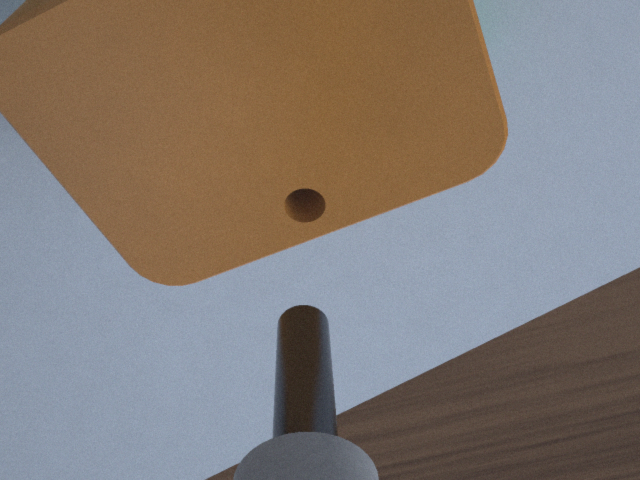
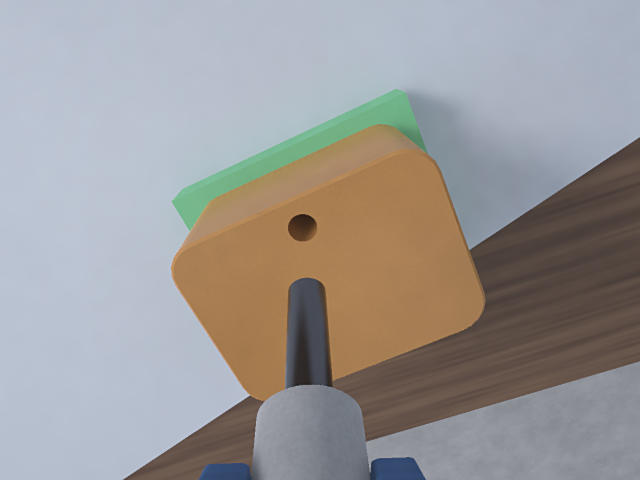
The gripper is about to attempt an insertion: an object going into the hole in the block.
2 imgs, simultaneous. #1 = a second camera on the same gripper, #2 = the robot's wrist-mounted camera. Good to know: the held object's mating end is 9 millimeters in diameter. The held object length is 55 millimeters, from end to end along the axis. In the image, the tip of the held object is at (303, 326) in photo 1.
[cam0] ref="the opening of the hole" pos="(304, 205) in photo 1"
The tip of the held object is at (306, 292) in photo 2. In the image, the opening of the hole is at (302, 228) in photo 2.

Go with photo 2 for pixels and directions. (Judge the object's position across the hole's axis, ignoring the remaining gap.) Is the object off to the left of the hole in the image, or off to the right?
It's off to the right.
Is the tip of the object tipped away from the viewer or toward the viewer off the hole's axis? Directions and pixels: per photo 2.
toward
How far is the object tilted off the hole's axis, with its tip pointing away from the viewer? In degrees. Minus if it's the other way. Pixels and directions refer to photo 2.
-11
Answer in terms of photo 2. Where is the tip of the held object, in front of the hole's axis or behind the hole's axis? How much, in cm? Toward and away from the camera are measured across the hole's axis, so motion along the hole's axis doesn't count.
behind, 0.2 cm
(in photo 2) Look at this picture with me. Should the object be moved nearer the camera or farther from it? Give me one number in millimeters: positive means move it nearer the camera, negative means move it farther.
+2 mm
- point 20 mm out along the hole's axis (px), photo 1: (306, 263)
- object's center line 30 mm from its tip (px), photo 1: (305, 459)
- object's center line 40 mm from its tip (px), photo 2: (310, 449)
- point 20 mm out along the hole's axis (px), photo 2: (302, 254)
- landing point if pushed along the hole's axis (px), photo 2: (305, 232)
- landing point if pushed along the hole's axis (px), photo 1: (300, 200)
